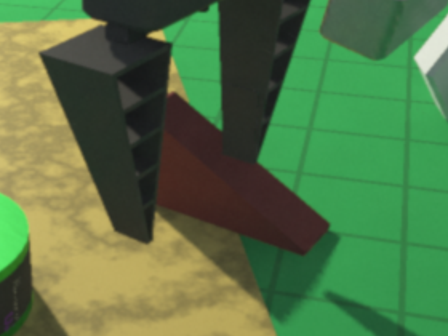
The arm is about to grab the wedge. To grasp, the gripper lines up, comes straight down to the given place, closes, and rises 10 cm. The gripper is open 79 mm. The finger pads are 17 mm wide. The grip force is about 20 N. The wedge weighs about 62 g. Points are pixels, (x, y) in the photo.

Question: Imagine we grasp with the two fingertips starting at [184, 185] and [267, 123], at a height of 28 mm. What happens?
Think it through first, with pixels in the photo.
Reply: Way in: clear.
The fingers overlap it by 8 mm from their tips.
Width at the pads: 28 mm
Once gripped, the pads press on it head-on.
Weight: about 62 g
Center of mass: [210, 176], 3 mm horizontally from the middle of where it's gripped
The pads can hold that.
Answer: It's held firmly, and lifts cleanly.
